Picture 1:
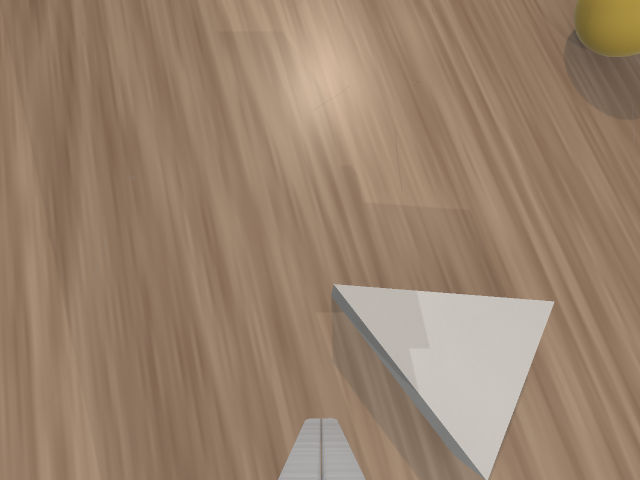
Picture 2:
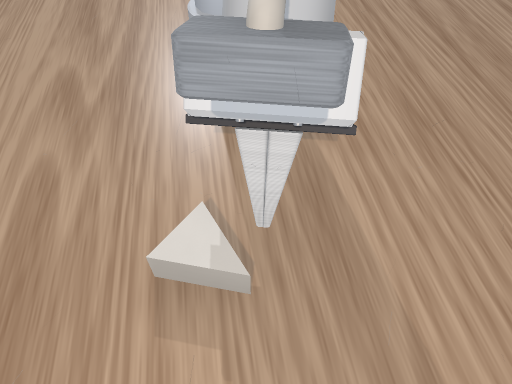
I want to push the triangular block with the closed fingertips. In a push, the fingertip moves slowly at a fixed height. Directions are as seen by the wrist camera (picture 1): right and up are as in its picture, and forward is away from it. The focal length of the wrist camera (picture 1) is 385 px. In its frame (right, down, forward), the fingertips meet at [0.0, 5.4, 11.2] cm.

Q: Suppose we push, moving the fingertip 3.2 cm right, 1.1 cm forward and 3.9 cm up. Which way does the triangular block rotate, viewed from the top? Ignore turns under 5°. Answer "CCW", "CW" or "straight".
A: CW

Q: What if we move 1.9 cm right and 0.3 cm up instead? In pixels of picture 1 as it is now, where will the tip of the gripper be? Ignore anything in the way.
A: [387, 415]
